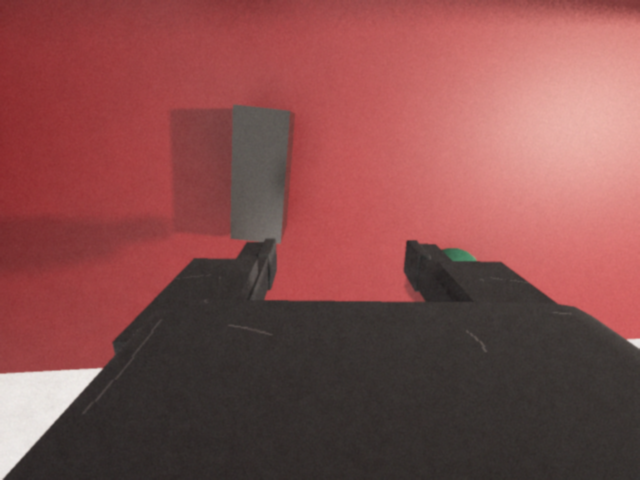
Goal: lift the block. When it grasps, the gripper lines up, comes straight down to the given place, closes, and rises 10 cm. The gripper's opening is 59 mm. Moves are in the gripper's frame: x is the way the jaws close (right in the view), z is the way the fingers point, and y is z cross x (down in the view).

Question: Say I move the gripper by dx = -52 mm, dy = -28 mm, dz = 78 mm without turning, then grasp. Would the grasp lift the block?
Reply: No

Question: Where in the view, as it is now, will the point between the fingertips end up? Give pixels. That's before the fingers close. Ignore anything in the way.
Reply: [256, 172]

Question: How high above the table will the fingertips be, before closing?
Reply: 56 mm

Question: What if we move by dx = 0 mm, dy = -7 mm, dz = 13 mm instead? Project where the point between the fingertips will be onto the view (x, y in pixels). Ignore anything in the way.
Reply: [339, 232]

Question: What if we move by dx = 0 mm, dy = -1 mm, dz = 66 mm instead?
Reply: [334, 216]

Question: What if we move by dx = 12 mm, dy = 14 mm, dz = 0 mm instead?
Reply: [364, 284]

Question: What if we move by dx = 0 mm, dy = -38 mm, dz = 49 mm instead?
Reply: [337, 161]
